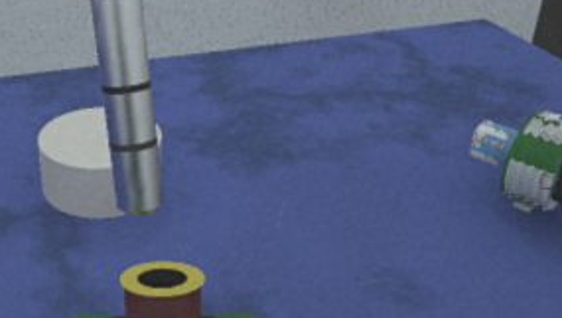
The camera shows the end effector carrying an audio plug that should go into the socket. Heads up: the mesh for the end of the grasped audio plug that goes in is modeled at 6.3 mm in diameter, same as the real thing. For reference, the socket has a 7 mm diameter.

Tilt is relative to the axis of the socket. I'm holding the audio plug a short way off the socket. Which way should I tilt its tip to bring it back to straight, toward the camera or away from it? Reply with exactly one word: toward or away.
toward

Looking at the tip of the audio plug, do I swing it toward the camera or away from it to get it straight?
Toward

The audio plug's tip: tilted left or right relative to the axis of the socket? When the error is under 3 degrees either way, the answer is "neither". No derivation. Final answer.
Right

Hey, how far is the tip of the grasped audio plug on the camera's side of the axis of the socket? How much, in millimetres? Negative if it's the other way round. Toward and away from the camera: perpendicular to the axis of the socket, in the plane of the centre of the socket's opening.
+0.3
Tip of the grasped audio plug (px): (141, 209)
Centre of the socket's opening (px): (162, 278)
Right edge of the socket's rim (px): (187, 277)
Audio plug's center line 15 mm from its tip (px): (128, 100)
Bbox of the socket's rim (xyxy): [136, 268, 187, 289]
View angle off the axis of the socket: 67 degrees
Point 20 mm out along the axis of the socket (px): (158, 134)
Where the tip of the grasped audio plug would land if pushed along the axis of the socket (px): (143, 279)
